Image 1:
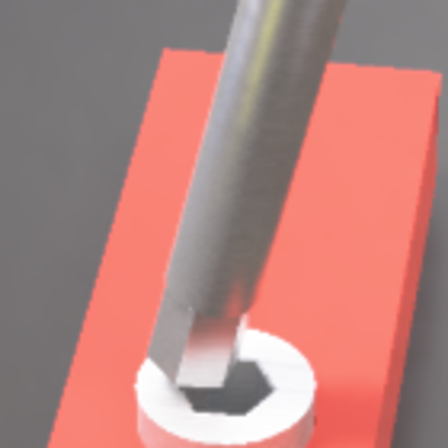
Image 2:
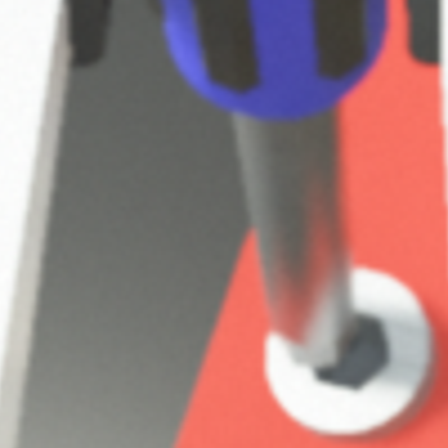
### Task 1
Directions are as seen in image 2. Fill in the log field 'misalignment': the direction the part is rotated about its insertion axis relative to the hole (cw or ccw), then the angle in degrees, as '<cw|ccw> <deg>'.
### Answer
ccw 18

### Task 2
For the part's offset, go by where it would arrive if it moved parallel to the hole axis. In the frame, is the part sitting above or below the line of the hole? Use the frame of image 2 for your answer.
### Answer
Above

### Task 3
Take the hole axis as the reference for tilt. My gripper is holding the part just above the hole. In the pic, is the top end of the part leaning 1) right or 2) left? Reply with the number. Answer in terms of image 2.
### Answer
1

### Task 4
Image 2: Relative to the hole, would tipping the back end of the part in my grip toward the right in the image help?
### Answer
No

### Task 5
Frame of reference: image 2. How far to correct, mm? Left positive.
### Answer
-3.1 mm

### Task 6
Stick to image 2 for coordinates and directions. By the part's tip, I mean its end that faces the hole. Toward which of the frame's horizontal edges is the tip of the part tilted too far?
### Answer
Toward the top edge
